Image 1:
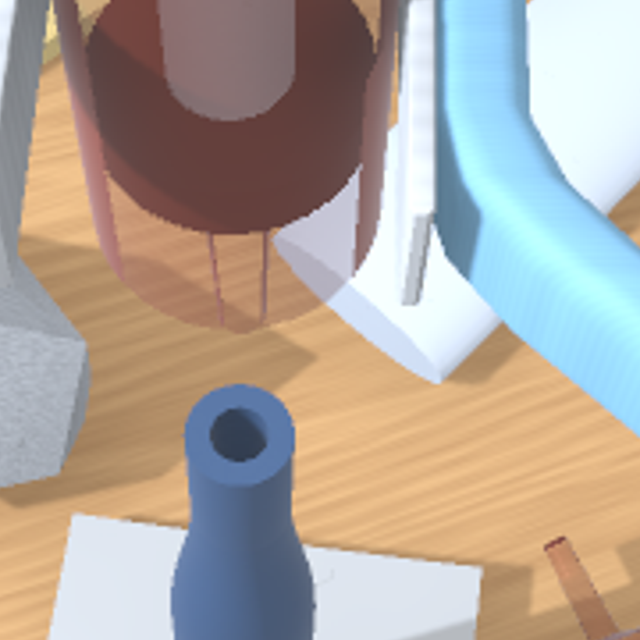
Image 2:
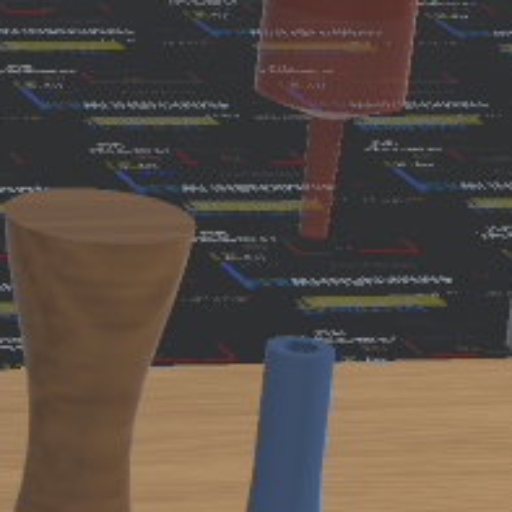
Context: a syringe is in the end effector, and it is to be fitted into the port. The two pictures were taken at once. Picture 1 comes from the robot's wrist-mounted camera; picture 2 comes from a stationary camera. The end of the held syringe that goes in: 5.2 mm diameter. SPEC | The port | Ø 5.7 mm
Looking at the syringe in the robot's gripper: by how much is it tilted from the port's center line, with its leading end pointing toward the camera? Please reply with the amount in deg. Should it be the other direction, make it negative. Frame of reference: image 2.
1.7
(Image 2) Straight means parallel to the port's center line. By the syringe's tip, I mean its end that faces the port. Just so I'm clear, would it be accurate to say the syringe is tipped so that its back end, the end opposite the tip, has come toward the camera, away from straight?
No
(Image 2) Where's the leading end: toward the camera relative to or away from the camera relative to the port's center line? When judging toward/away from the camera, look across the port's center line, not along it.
toward
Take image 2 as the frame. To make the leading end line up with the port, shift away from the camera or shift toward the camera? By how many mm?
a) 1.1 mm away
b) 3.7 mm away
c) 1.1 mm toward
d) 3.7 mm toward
b
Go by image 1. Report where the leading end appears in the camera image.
(242, 312)
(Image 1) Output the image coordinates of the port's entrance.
(239, 434)
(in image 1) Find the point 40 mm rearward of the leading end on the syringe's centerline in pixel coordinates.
(230, 69)
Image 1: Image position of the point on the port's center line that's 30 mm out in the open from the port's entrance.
(236, 292)
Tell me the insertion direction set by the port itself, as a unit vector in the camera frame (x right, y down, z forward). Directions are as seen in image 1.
[-0.01, 0.56, 0.83]
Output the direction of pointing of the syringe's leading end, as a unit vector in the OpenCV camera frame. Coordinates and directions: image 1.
[0.01, 0.54, 0.84]
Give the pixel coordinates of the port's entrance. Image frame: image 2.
(300, 346)
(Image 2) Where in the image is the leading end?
(312, 233)
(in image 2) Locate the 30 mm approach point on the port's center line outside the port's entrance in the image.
(321, 156)
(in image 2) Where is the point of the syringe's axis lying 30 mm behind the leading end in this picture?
(336, 36)
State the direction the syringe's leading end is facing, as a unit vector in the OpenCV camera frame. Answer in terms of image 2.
[-0.11, 0.93, 0.36]
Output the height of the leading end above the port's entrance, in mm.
18.9 mm
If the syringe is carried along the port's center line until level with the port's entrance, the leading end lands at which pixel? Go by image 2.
(299, 354)
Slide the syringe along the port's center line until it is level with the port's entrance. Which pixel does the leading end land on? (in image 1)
(243, 399)
